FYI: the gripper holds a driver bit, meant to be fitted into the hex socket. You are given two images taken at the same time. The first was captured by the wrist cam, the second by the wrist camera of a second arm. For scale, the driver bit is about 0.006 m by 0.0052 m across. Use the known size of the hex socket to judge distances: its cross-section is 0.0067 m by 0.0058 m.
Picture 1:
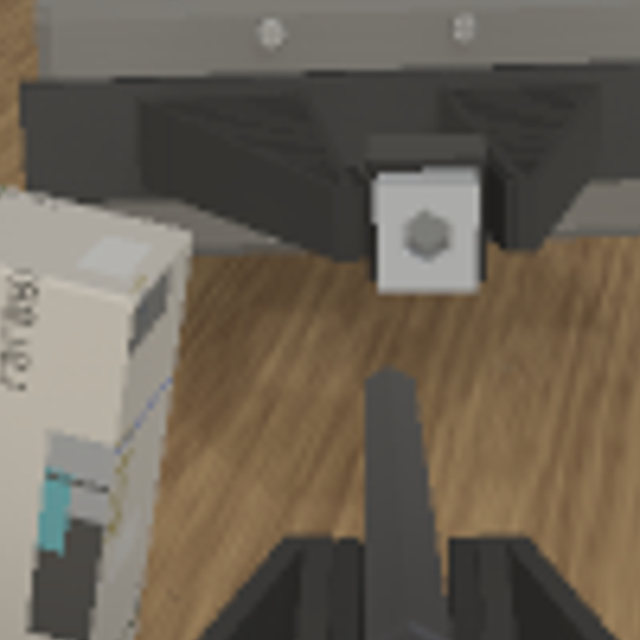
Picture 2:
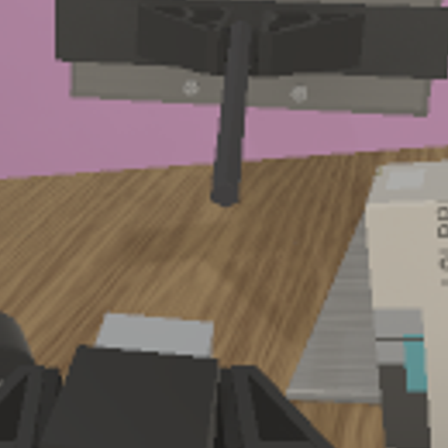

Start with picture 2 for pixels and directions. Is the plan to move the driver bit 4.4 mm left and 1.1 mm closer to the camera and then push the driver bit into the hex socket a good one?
No. Tilt the driver bit's rear end 3 degrees right and 7 degrees farther from the camera, pivoting on its leading end. Then make that move, and push it straight in.
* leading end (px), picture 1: (389, 393)
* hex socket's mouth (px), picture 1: (427, 238)
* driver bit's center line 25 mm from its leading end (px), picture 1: (393, 454)
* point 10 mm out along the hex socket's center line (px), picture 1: (427, 258)
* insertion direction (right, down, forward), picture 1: [0.02, -0.27, 0.96]
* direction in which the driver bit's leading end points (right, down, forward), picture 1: [-0.01, -0.13, 0.99]
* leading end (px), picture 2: (225, 195)
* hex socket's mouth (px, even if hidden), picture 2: (158, 364)
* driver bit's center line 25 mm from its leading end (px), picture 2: (231, 128)
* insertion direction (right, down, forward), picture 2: [-0.17, 0.48, -0.86]
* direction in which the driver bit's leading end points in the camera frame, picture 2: [-0.13, 0.59, -0.80]
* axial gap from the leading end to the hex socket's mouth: 55.2 mm
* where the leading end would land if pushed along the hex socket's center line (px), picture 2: (190, 378)
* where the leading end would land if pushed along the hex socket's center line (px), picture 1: (396, 250)
